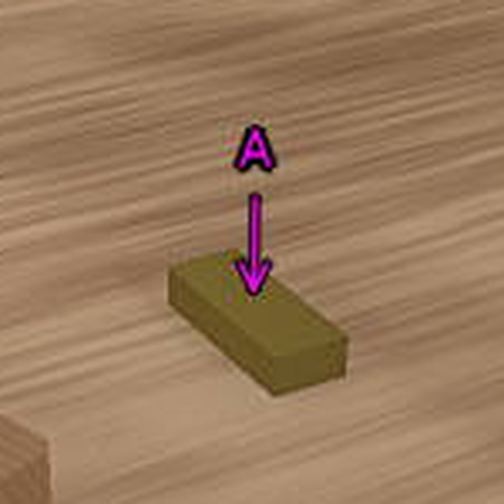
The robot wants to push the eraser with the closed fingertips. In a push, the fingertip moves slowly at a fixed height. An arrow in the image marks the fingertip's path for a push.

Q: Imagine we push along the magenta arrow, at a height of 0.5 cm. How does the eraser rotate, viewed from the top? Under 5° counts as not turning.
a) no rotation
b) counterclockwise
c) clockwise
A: b
